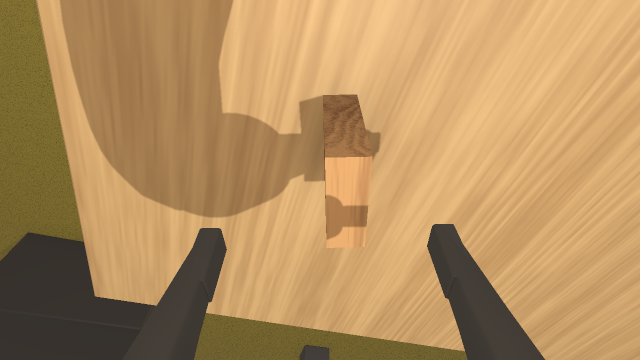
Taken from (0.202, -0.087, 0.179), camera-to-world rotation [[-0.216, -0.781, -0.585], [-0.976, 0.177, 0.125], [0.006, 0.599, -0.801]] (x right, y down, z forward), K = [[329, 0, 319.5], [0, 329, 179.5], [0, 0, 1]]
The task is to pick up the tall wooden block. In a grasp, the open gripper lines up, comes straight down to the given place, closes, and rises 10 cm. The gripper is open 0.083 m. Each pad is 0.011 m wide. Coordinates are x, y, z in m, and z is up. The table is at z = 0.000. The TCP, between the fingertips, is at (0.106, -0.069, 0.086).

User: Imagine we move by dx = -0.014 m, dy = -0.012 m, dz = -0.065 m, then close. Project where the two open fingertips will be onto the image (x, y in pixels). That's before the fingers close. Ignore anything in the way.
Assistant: (277, 169) and (419, 166)

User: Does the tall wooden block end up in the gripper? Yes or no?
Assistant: Yes

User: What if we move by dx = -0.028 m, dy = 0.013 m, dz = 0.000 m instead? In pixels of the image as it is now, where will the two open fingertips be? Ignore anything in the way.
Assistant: (220, 284) and (400, 281)

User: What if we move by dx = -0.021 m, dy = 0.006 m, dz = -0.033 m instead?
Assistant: (243, 220) and (401, 218)
